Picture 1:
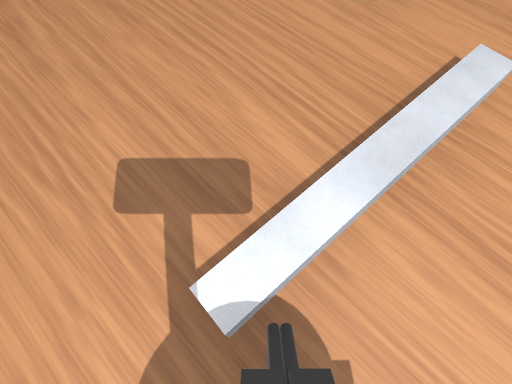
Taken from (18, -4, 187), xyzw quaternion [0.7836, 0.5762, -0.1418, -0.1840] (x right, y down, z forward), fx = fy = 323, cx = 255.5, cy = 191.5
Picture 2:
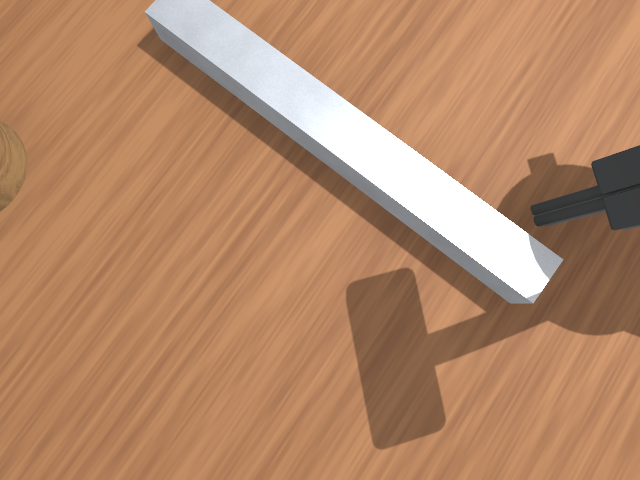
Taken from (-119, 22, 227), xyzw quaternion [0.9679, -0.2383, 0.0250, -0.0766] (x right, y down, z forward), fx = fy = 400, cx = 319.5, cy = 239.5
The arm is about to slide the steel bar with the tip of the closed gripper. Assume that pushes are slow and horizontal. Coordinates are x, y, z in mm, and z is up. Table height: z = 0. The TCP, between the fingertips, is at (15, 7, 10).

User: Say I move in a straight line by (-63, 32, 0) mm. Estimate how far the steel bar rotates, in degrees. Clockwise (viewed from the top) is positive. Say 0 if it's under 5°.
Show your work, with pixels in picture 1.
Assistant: The push goes from (279, 342) to (296, 212).
In picture 1, it goes mostly up.
The center of mass is at (375, 167).
The push's line passes left of the center of mass.
Pushing up, left of the center of mass, turns it clockwise.
Answer: 14

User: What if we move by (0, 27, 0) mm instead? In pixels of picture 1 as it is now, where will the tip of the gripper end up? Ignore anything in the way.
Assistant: (331, 325)

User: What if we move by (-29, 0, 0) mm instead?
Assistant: (261, 285)
